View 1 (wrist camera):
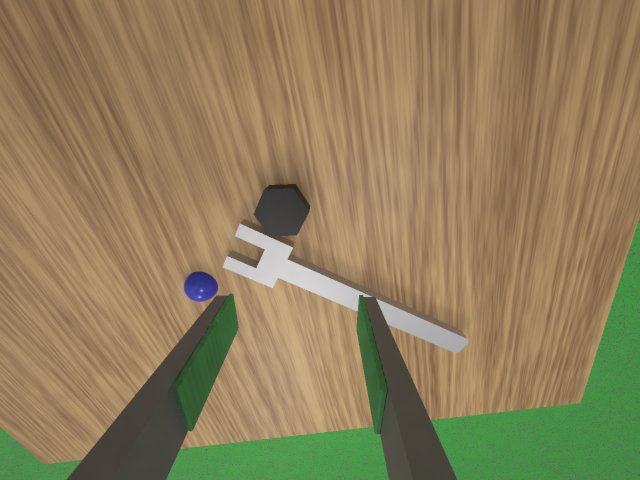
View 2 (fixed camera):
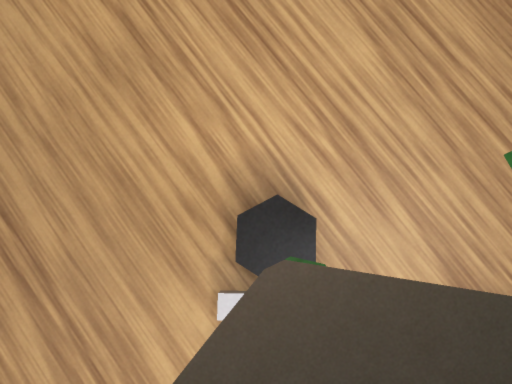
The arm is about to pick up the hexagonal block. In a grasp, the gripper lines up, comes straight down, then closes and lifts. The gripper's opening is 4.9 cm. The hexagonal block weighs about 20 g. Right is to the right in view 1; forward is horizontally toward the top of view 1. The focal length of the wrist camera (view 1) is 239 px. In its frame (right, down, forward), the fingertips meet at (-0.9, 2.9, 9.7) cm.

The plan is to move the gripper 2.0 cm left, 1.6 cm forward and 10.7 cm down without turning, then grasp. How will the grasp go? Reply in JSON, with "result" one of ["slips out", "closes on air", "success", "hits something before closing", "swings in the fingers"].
{"result": "success"}
